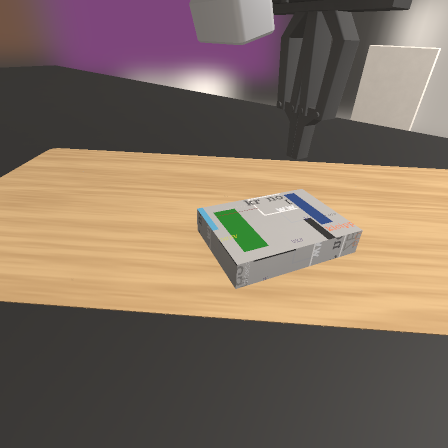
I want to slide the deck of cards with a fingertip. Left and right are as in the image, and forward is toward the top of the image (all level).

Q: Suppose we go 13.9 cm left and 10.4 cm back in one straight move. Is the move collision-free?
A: Yes.
